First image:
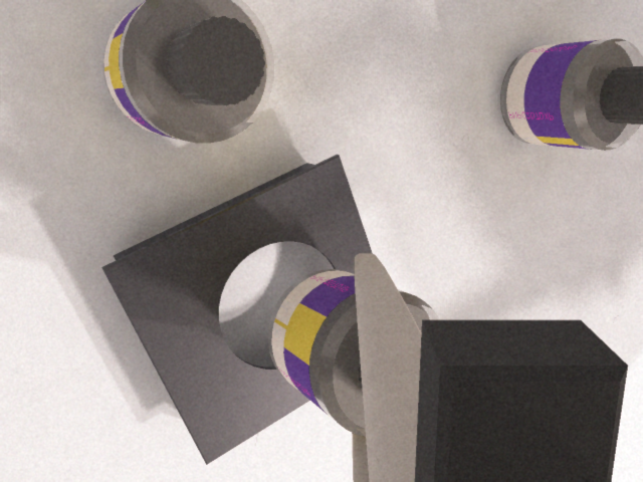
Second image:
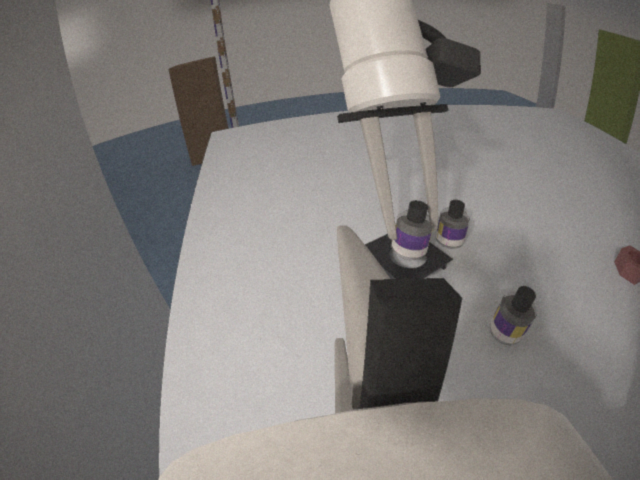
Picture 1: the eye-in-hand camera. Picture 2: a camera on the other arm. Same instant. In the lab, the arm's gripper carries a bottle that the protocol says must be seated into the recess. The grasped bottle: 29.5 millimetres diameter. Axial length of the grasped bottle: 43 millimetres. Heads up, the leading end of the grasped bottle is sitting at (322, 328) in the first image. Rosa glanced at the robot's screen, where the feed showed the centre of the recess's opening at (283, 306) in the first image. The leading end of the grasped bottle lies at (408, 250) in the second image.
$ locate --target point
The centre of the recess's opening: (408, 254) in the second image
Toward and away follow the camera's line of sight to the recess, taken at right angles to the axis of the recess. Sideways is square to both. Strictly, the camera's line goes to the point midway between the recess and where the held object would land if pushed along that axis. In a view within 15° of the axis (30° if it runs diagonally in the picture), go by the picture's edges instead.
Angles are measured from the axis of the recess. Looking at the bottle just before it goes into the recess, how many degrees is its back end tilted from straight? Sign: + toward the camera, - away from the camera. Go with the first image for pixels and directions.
+4°
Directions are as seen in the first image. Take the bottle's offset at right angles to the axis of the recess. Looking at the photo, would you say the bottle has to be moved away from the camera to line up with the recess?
No
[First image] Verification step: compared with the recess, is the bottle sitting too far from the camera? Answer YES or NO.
YES
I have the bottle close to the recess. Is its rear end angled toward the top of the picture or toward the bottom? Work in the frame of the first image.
Top
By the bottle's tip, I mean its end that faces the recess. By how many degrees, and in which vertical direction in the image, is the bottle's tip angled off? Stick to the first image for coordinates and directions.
3° down
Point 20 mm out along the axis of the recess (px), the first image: (318, 333)
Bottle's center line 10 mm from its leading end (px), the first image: (341, 339)
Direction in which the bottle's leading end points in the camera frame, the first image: [-0.42, -0.11, 0.90]
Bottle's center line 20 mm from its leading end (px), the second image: (413, 230)
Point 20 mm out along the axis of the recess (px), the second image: (410, 236)
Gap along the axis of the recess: 10.2 mm
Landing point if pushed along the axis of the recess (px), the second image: (407, 259)
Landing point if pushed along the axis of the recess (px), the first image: (305, 315)
